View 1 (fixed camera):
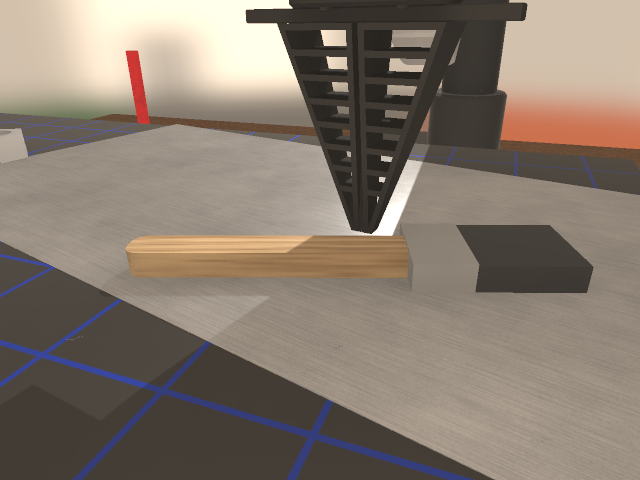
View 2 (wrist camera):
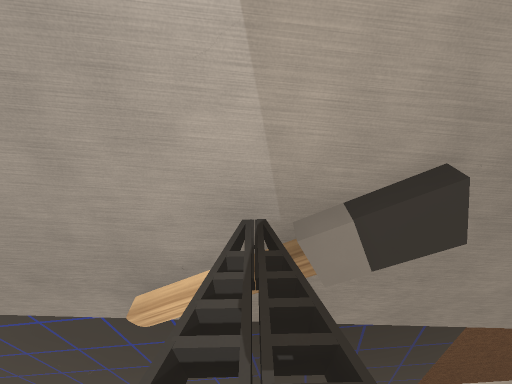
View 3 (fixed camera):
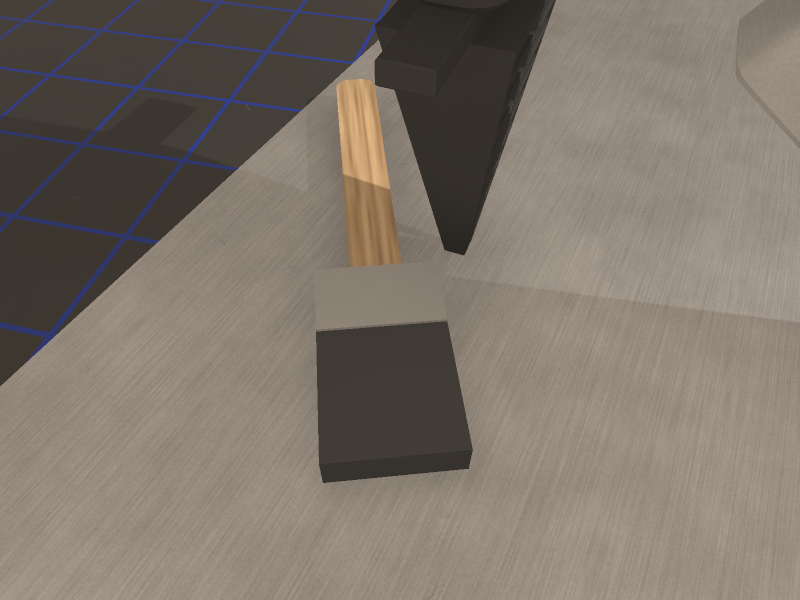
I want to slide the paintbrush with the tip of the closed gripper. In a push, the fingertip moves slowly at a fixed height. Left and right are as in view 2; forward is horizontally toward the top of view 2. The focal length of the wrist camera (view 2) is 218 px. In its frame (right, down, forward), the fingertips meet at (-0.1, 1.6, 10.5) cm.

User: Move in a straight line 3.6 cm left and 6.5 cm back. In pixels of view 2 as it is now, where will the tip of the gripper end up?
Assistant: (199, 300)

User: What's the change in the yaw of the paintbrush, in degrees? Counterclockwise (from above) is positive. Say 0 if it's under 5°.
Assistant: 12

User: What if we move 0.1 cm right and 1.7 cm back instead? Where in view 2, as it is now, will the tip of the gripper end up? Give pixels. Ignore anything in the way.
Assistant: (255, 249)

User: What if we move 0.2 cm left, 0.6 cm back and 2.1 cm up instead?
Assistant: (250, 271)
